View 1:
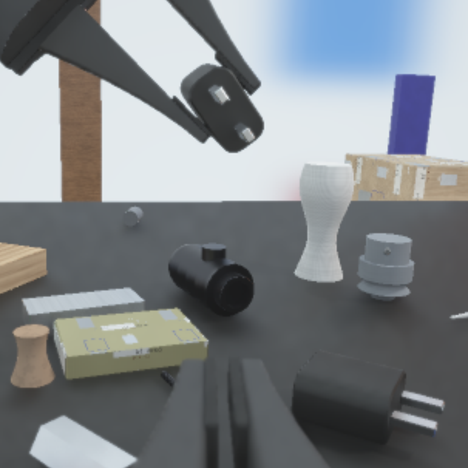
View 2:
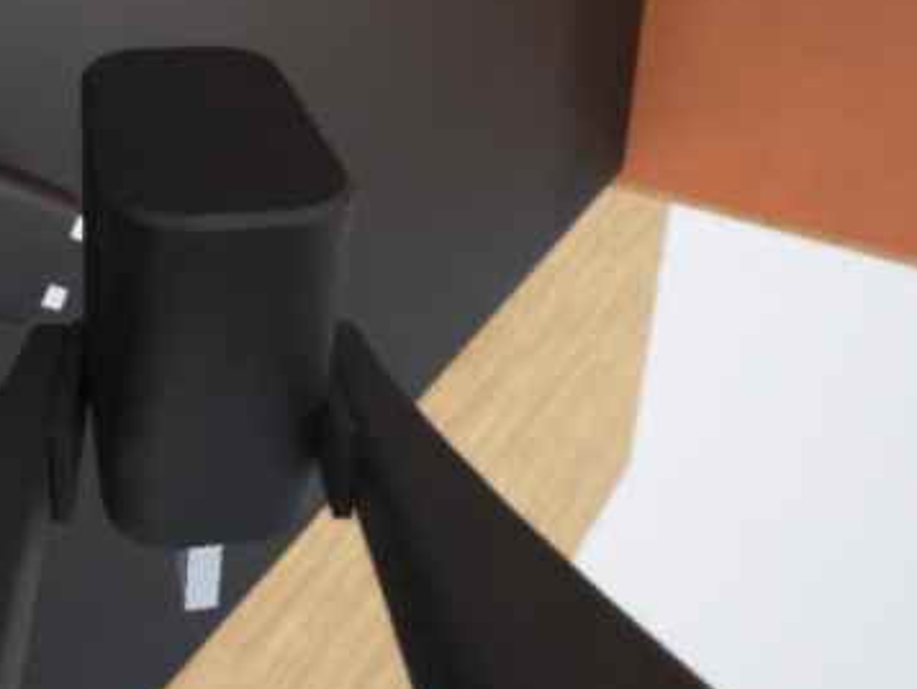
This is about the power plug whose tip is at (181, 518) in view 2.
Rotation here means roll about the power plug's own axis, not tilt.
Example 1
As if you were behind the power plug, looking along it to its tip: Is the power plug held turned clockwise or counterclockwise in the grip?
counterclockwise

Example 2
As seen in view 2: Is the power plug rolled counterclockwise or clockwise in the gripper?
counterclockwise

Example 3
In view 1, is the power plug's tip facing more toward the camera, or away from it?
toward
